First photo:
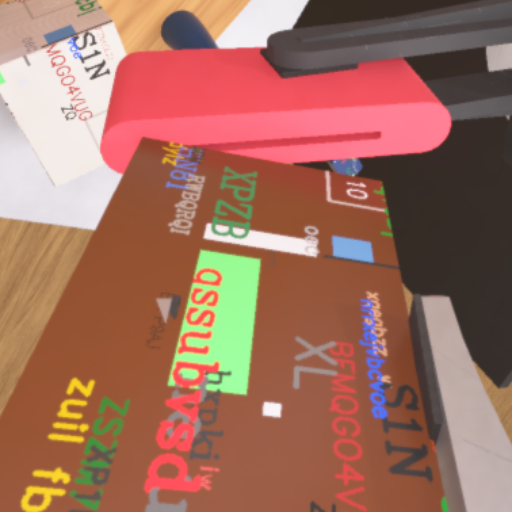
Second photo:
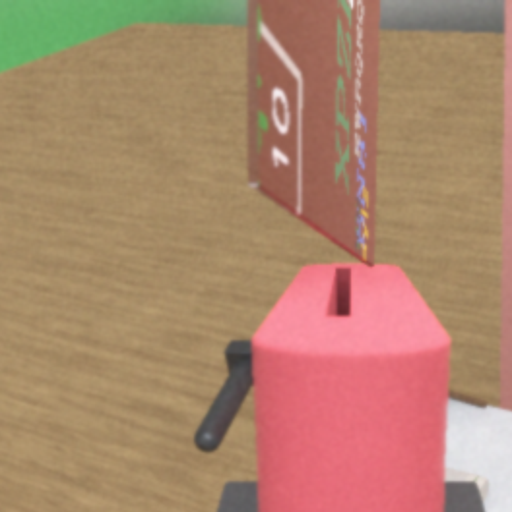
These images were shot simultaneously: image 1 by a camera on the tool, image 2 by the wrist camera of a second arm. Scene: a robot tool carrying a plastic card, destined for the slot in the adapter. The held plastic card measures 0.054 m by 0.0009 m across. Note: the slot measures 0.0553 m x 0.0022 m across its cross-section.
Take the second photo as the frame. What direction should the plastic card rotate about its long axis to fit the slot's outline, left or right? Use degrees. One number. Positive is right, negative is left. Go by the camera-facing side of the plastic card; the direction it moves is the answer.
12

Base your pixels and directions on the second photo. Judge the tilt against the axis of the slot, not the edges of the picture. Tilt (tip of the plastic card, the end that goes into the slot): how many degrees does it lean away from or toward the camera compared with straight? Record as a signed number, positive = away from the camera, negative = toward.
-11°

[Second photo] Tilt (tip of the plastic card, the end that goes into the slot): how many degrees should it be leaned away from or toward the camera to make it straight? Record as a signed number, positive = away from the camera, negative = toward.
11°

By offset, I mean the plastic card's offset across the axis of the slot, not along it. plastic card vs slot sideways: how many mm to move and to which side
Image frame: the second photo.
1.5 mm, right

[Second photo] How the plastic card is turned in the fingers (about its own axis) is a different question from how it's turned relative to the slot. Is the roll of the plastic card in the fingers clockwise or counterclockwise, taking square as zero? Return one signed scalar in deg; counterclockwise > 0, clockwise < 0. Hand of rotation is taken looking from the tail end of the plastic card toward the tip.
-12

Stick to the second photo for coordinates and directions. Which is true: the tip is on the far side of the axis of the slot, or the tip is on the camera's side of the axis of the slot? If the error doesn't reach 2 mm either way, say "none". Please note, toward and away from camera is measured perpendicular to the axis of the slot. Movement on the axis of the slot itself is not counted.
none

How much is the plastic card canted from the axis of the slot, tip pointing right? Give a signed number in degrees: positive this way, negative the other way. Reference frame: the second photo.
-1

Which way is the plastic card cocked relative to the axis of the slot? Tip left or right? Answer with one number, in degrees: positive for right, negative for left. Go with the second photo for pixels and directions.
-1
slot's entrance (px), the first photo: [266, 143]
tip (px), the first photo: [265, 160]
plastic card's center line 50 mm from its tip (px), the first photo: [245, 328]
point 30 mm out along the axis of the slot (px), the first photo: [286, 221]
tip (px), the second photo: [327, 237]
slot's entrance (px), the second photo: [341, 285]
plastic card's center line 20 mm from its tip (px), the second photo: [330, 41]
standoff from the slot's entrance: 5.1 mm
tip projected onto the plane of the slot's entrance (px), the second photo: [328, 285]
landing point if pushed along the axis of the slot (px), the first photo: [262, 149]

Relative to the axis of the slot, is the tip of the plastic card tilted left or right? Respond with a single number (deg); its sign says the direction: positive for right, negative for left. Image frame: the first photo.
10

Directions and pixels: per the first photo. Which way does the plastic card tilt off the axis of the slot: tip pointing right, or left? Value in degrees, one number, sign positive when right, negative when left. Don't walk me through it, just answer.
10

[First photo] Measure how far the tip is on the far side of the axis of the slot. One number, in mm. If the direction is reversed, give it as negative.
1.3

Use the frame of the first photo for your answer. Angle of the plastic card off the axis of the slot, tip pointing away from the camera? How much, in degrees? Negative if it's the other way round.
3

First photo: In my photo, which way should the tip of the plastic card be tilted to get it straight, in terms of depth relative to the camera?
Toward the camera
